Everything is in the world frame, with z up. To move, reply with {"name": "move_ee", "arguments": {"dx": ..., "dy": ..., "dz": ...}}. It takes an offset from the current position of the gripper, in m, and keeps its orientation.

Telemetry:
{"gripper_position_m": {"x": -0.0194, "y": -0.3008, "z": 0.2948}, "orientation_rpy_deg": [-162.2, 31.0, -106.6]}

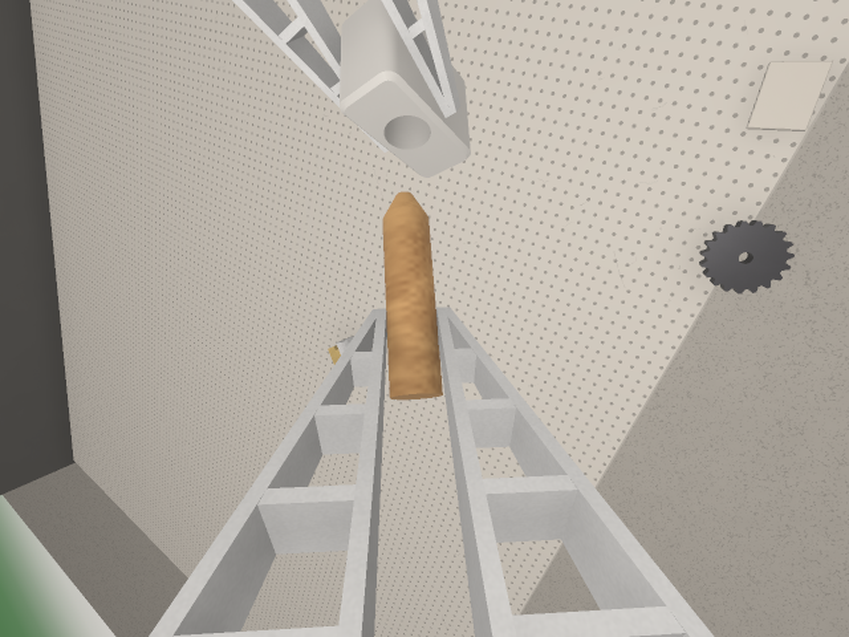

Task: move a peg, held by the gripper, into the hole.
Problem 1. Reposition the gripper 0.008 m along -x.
{"name": "move_ee", "arguments": {"dx": -0.0080, "dy": 0.0000, "dz": 0.0000}}

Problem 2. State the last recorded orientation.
[-162.2, 31.0, -106.6]
